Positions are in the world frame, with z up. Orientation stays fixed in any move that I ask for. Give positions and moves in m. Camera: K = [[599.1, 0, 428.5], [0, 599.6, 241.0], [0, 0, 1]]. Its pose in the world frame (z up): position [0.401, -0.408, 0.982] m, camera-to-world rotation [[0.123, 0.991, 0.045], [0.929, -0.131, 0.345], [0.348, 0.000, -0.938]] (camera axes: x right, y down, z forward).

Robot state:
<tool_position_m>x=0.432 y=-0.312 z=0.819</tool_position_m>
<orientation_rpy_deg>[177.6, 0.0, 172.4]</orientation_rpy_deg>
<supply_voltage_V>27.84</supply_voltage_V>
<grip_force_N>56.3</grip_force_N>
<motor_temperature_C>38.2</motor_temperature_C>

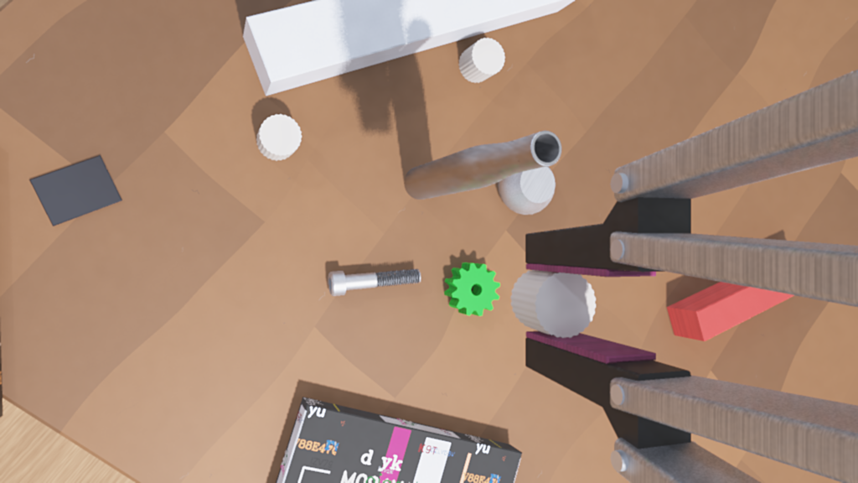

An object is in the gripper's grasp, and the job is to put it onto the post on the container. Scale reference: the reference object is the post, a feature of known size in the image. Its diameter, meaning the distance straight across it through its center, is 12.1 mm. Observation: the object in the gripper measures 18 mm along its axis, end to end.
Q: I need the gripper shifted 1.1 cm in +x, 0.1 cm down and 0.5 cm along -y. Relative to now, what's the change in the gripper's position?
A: x=0.011 y=-0.005 z=-0.001
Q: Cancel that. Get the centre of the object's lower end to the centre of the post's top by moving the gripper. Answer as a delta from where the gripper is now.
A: x=-0.048 y=0.016 z=-0.011
